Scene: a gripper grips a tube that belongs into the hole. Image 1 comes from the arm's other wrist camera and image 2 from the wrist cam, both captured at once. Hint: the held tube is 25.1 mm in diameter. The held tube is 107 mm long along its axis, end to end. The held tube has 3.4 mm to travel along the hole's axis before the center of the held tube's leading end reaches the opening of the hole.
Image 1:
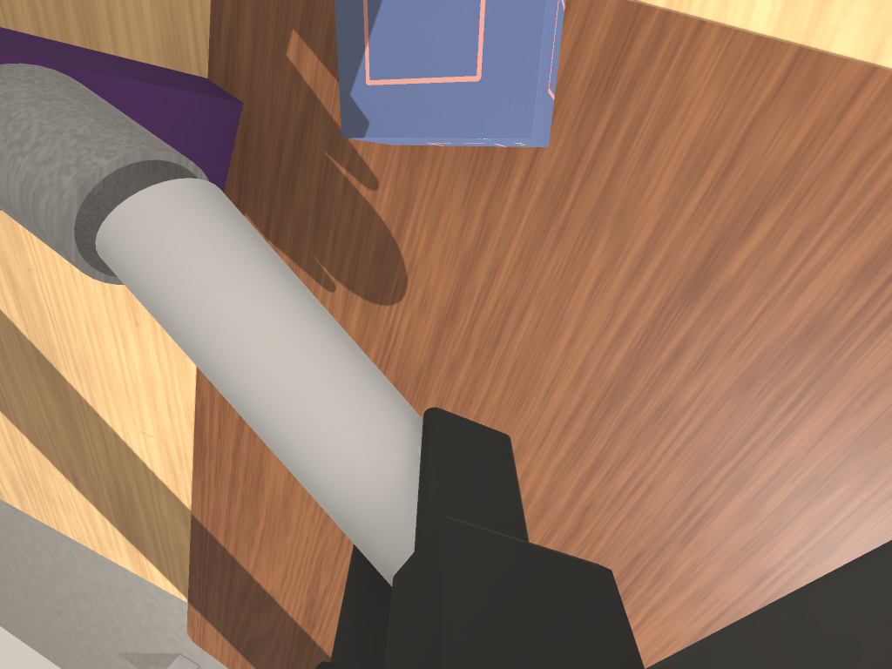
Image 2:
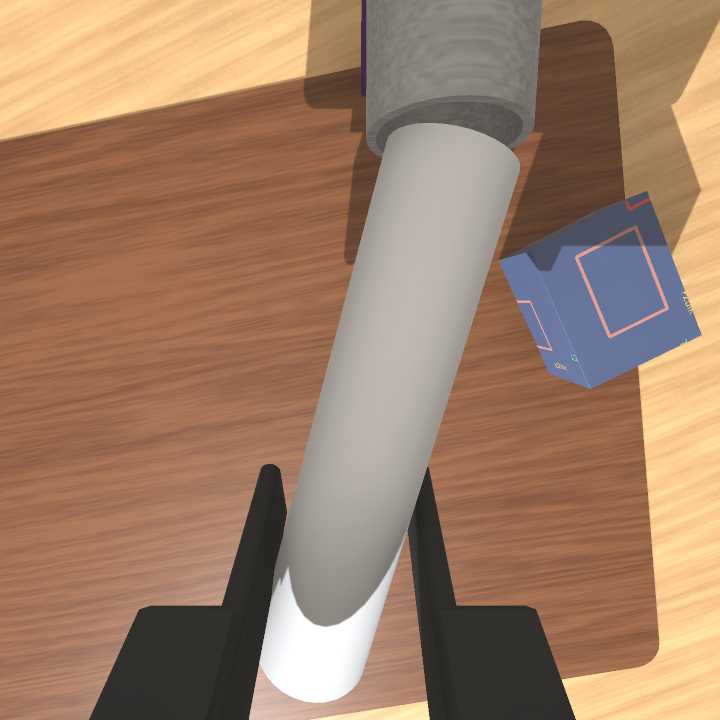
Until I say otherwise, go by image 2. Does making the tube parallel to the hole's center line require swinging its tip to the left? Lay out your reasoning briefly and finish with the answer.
Tip at (450, 160)
50 mm back along its center line: (379, 409)
If it were straight, that would be at (442, 417)
The difference has a component of 61.7 px to the left
At about 4.87 px/mm, that's 61.7 / 4.87 = 12.7 mm
Its tail end leans asin(12.7 / 50) = 15° that way, so its tip points to the right
Answer: yes

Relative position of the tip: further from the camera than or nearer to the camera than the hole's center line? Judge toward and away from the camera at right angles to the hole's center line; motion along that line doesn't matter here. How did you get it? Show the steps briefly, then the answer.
Image 2: tip at (450, 160), hole at (446, 138)
Image 1: tip at (167, 226), hole at (149, 222)
Let g be the gap along the axis, d the offset away from image 2's camera, and s the offset to the right in image 2
s ≈ 1.0 mm
In image 2 it looks 3.6 mm out along the axis: 0.93 g + 0.36 d = 3.6
In image 1 it looks -1.5 mm across the axis (down is positive): -0.8 d - 0.61 s = -1.5
Solving: g = 3.4 mm, d = 1.1 mm
Answer: further

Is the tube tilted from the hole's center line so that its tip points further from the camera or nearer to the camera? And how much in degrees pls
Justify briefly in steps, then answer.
If it were straight, the tube would be seen about 71° from end-on
It's seen about 68° from end-on
Its tail end leans 71 - 68 = 3° nearer to the camera, so its tip points further from the camera
Answer: further, 3°

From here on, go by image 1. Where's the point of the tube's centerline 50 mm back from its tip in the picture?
(334, 415)

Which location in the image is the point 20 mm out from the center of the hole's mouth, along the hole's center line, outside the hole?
(225, 278)

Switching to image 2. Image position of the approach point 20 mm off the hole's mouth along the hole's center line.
(442, 250)

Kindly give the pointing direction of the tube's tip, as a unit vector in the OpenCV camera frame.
[0.26, -0.96, -0.14]

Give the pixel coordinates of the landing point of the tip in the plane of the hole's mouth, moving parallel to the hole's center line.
(451, 140)

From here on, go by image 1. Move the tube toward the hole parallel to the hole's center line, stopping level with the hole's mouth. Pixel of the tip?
(154, 216)

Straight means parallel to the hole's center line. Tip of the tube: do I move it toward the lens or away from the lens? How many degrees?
Away from the lens, 9°

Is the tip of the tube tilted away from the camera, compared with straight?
No
